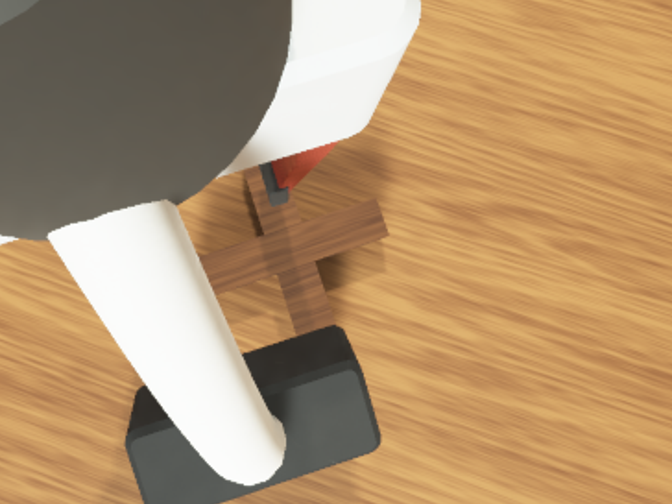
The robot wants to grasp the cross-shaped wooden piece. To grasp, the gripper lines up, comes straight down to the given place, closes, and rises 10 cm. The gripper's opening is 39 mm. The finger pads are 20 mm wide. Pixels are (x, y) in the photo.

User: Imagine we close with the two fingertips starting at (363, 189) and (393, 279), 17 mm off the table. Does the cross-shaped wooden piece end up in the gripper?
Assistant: Yes.
